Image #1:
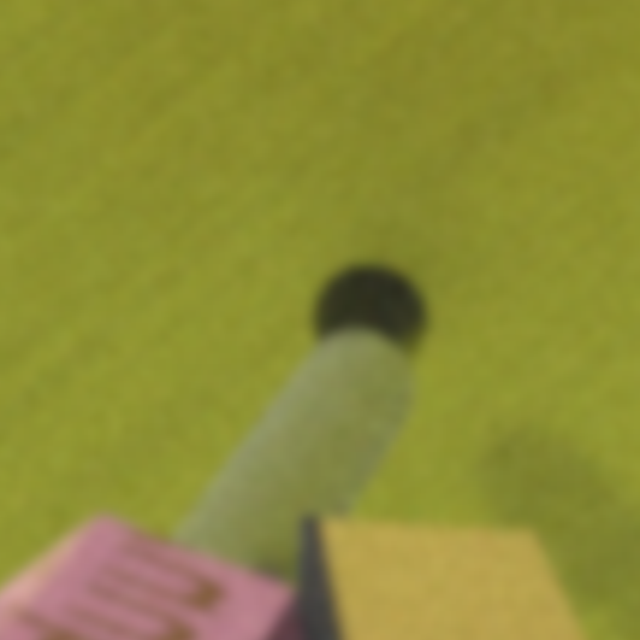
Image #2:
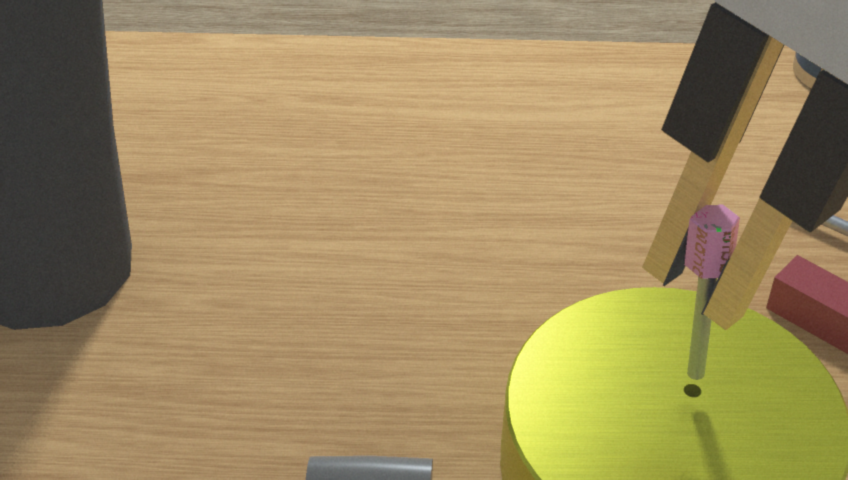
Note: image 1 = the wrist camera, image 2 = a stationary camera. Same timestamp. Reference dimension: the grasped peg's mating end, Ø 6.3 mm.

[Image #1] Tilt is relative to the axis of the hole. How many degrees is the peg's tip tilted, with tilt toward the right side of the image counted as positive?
5.4°

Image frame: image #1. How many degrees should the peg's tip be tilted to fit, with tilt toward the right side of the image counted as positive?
-5.4°

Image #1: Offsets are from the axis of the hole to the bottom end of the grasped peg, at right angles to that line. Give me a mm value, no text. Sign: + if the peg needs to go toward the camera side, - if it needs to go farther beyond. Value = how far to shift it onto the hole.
0.9
